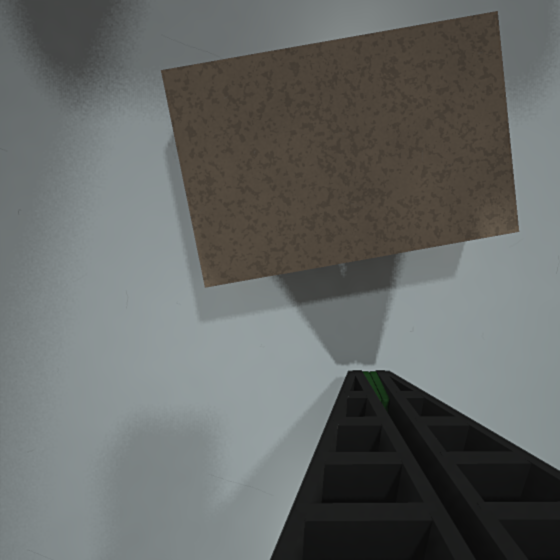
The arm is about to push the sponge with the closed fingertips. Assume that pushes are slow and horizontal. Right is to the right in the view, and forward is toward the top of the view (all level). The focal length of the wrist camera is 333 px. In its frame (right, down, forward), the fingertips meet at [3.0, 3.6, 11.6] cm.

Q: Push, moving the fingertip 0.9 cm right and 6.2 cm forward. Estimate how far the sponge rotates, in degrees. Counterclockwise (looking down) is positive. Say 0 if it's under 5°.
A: 13
